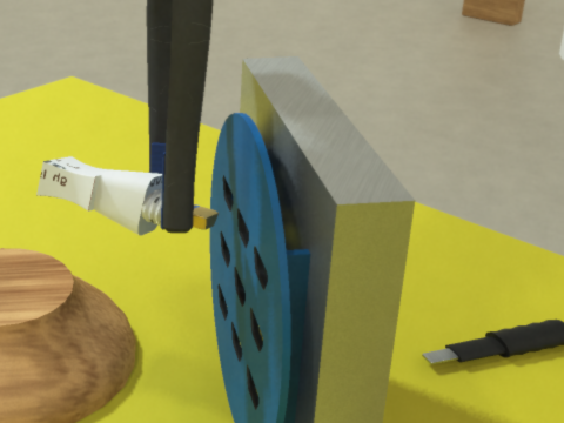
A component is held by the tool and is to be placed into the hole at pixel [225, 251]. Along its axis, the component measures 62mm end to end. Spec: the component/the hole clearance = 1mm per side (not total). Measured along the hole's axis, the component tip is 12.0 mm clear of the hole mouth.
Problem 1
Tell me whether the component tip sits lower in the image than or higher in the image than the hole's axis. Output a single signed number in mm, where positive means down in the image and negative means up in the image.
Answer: -11

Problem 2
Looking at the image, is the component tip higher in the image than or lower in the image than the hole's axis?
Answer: Higher

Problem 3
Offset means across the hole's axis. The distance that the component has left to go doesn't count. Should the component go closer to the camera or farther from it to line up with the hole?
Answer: Farther

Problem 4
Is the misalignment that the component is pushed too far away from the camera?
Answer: No

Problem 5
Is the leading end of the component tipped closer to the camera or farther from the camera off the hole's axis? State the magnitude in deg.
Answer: Closer, 24°

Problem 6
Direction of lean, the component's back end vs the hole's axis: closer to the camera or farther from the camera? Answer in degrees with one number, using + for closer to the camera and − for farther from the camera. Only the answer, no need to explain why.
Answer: -24

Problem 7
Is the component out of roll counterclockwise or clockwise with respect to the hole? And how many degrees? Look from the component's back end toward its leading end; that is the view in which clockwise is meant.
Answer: Counterclockwise, 17°

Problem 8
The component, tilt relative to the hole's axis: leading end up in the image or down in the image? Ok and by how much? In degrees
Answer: Down, 19°
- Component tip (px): [211, 221]
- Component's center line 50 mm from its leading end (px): [83, 184]
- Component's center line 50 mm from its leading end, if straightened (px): [68, 229]
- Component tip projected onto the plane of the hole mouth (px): [245, 219]
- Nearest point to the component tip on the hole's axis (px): [194, 252]
